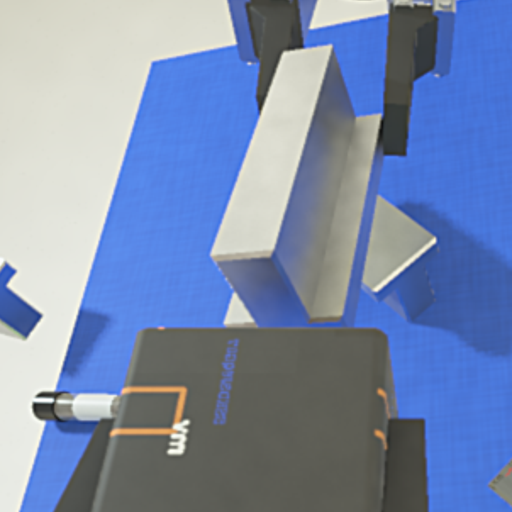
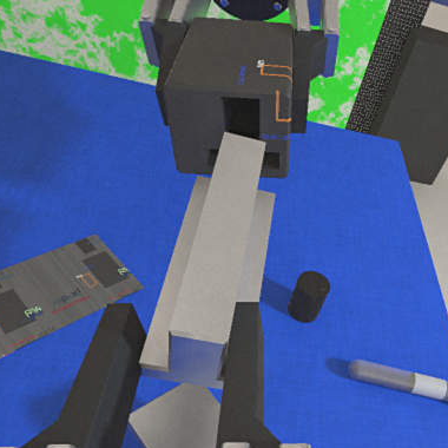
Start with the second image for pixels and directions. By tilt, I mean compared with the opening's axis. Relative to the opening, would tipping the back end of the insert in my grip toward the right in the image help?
Yes
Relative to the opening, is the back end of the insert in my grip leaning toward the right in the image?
No
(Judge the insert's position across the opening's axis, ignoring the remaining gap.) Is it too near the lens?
No
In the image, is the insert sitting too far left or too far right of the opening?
Right
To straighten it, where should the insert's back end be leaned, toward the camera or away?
It should be leaned toward the camera.
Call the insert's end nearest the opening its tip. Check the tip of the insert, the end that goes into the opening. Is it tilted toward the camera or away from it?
Toward the camera
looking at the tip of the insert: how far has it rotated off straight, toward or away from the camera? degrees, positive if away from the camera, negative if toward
-6.3°
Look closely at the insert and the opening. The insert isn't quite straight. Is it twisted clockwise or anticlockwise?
clockwise
